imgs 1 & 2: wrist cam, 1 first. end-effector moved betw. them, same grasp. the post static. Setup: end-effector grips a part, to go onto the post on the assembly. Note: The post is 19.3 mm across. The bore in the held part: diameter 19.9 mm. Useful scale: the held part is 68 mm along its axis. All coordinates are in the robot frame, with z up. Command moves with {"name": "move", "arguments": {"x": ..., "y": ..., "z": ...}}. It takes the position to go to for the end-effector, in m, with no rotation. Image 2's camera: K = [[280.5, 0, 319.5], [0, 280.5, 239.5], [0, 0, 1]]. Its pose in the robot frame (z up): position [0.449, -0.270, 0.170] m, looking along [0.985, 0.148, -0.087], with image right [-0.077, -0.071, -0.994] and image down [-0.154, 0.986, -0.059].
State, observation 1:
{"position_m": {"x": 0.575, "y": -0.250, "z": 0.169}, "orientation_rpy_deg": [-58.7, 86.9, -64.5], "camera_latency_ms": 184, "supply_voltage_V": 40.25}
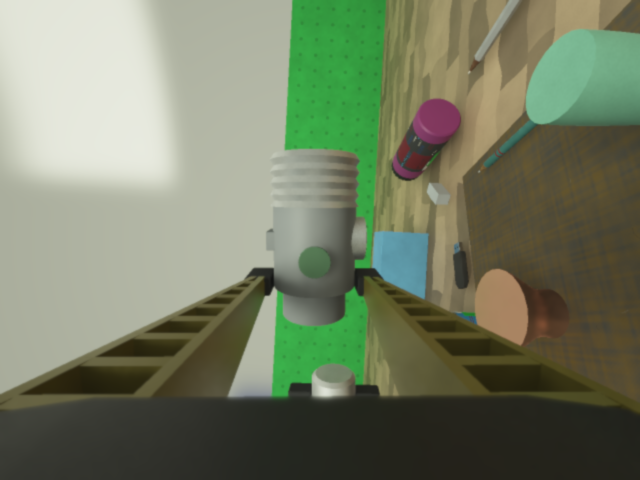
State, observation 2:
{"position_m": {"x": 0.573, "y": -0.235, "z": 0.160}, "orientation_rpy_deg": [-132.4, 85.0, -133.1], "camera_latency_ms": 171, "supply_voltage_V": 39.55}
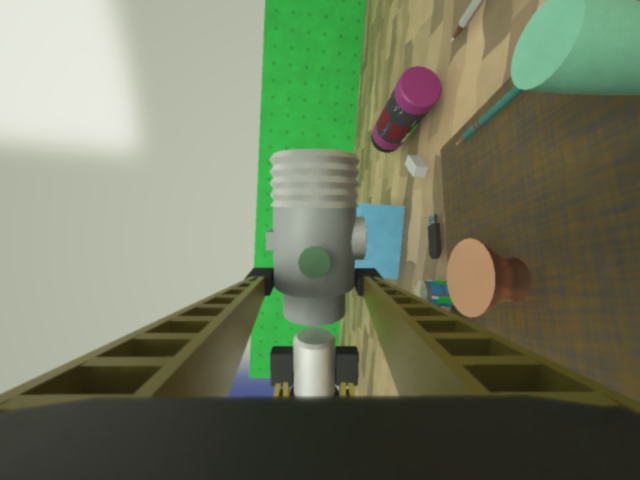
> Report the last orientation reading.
[-132.4, 85.0, -133.1]

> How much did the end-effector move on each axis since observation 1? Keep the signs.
{"x": -0.002, "y": 0.015, "z": -0.009}

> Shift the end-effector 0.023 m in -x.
{"name": "move", "arguments": {"x": 0.550, "y": -0.235, "z": 0.160}}
